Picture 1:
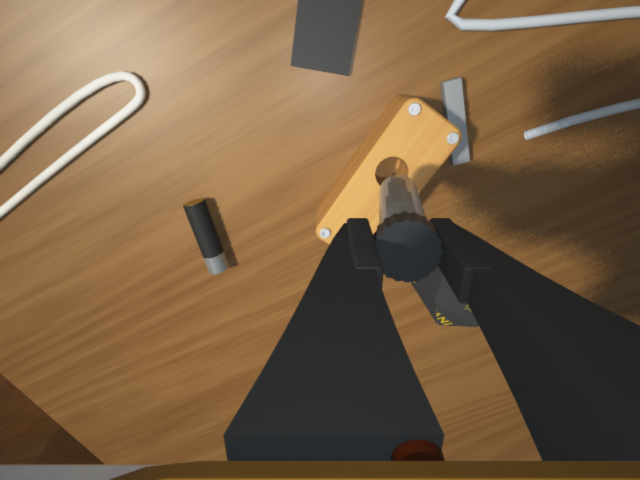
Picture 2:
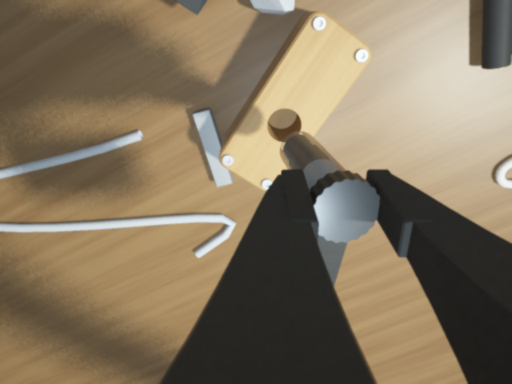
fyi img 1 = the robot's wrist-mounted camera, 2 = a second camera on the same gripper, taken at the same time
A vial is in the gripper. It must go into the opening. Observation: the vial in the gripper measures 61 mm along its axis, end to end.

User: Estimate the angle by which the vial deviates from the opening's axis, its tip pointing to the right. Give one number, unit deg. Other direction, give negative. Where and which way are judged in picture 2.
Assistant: -8
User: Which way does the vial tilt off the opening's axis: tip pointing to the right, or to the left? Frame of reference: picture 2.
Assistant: Left
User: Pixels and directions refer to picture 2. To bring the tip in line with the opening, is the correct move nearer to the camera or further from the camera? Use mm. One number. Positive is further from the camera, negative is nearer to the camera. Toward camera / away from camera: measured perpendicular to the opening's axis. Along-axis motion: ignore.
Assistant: -1.7
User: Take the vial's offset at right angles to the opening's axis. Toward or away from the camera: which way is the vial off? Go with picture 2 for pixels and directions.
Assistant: Away from the camera
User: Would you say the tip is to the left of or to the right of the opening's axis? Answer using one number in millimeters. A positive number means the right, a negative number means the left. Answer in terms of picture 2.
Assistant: 3.2
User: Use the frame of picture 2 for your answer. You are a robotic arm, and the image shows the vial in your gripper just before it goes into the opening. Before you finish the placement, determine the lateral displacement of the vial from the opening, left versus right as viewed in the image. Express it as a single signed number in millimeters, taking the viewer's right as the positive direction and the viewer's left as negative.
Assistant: +3.2 mm
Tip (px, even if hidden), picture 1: (397, 192)
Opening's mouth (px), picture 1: (391, 173)
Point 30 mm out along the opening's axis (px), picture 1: (402, 189)
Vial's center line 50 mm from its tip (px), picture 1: (404, 237)
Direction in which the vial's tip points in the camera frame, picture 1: [0.14, -0.42, 0.90]
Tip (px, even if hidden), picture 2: (298, 149)
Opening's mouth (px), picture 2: (284, 125)
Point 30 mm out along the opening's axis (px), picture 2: (288, 142)
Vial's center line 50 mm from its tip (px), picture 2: (334, 196)
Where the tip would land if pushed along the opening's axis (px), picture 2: (291, 126)
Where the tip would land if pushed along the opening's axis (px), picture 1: (385, 172)
